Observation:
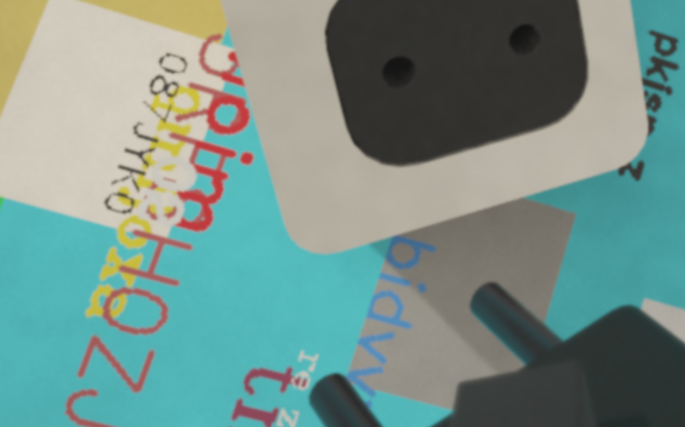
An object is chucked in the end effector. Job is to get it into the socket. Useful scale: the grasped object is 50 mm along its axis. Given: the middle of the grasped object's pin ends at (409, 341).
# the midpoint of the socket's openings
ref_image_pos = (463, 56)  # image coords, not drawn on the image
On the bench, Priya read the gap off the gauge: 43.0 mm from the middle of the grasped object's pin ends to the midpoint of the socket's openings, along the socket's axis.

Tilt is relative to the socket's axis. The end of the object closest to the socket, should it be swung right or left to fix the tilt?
It should be swung right.
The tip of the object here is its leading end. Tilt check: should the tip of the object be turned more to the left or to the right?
right
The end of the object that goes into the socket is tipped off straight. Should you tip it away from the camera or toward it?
away
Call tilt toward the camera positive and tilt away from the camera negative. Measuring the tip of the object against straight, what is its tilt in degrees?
+7°
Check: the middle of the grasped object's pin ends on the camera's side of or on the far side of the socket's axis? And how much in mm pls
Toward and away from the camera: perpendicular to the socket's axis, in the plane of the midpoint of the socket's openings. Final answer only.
far side, 10.8 mm
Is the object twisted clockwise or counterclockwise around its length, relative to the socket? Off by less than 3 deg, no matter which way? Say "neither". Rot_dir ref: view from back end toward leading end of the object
neither
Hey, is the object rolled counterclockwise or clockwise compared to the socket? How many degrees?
counterclockwise, 2 deg
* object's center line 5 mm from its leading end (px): (431, 366)
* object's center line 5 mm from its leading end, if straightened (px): (417, 369)
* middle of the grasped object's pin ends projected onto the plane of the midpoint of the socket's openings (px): (364, 173)
